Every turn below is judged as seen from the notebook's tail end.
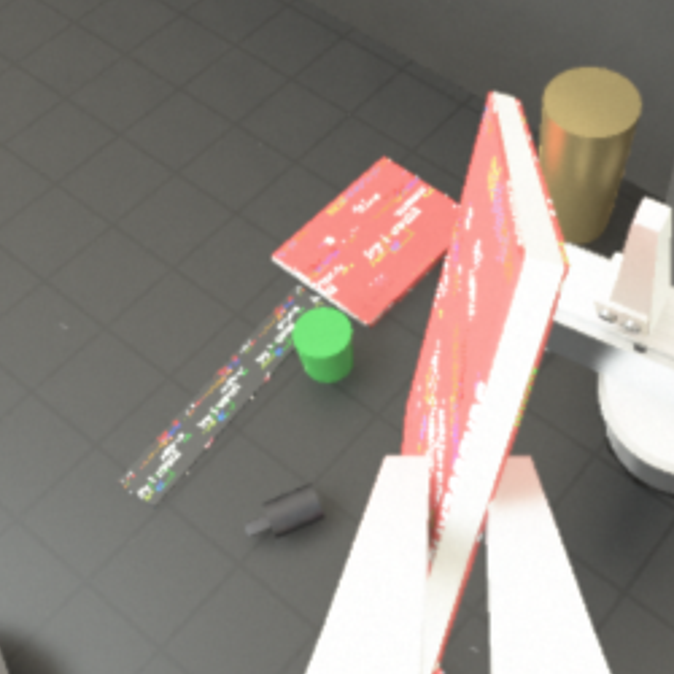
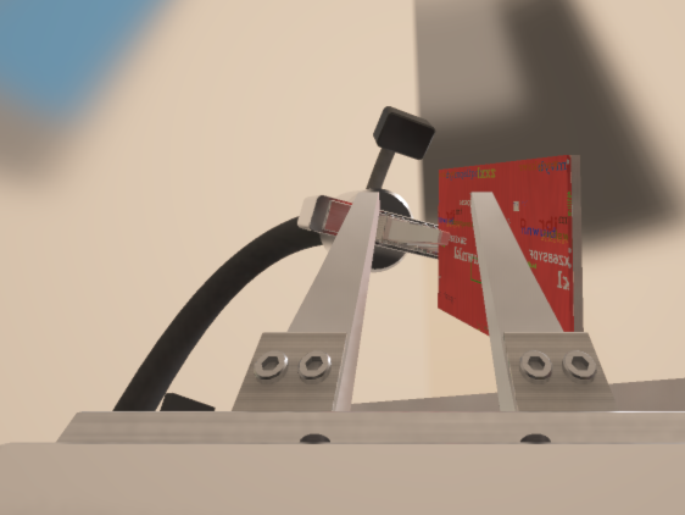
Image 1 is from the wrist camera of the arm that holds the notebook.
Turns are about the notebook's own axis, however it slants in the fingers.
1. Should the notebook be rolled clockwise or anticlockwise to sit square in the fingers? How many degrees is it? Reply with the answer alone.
14.4° anticlockwise
